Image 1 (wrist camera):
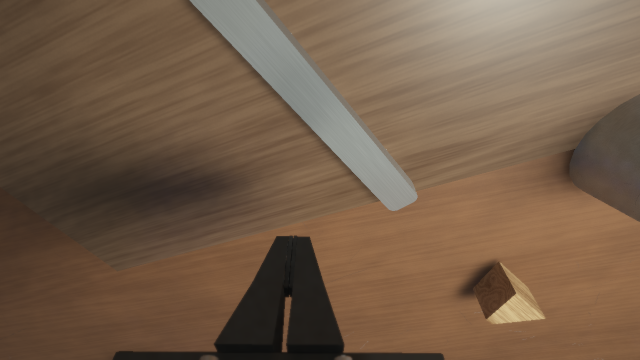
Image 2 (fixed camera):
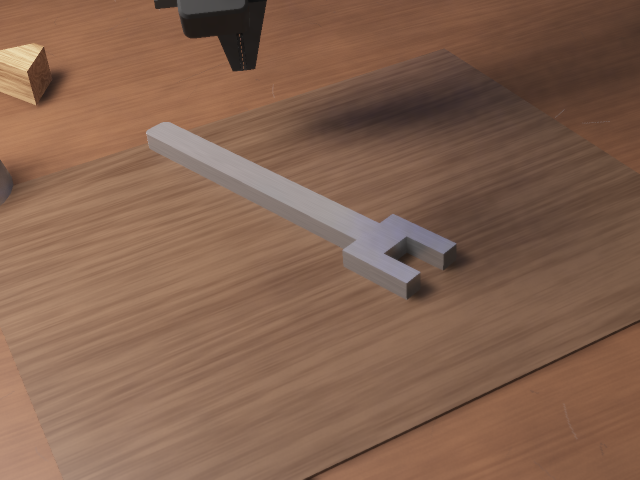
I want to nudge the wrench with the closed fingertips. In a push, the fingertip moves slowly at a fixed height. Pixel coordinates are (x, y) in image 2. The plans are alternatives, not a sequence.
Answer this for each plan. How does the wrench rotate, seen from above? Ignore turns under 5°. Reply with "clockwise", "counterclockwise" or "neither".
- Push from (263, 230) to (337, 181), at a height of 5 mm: counterclockwise
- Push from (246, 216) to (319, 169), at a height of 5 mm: clockwise
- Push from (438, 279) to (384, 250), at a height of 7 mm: neither
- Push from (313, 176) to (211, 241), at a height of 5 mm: counterclockwise
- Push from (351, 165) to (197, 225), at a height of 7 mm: counterclockwise
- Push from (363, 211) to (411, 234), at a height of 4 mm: neither
